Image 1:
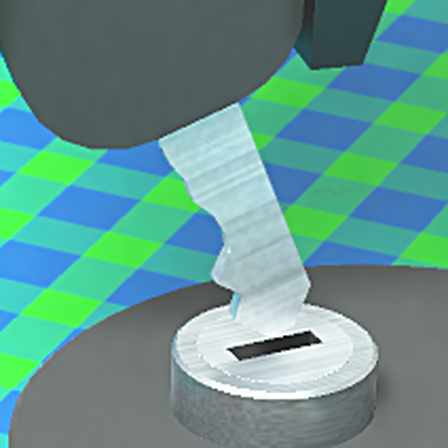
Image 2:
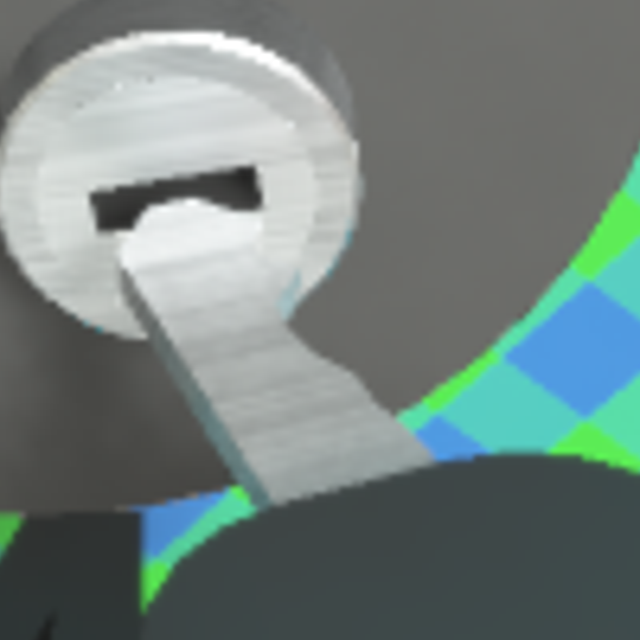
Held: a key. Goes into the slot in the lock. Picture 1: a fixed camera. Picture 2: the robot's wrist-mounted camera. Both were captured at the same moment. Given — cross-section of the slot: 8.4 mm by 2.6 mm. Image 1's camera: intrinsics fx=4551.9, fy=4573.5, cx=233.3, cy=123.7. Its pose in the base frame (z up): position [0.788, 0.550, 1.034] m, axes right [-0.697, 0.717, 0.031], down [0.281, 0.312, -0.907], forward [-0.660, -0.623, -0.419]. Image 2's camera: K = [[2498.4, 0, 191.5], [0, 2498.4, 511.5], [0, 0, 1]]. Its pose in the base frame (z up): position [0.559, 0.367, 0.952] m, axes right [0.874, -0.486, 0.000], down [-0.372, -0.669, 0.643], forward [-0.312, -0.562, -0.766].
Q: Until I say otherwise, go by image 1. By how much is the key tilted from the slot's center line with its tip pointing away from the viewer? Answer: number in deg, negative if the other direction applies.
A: 5

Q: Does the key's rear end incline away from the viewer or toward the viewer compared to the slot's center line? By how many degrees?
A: 5 degrees toward

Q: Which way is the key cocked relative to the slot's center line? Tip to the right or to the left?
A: Right

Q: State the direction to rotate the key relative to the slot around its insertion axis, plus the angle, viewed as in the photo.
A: counterclockwise, 11°

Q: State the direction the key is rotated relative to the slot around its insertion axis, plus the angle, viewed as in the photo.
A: clockwise, 11°

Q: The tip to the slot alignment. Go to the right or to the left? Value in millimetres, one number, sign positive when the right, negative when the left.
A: -0.2
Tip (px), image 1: (278, 326)
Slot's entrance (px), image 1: (274, 346)
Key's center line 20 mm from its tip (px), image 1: (202, 139)
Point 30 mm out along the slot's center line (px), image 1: (287, 32)
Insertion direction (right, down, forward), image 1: [-0.03, 0.91, 0.42]
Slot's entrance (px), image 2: (176, 199)
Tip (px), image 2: (171, 220)
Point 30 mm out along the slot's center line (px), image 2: (172, 610)
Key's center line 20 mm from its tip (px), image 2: (338, 470)
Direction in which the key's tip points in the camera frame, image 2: [-0.37, -0.62, 0.69]
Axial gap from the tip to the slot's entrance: 1.9 mm
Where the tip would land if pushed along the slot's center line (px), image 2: (171, 198)
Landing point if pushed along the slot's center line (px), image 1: (277, 345)
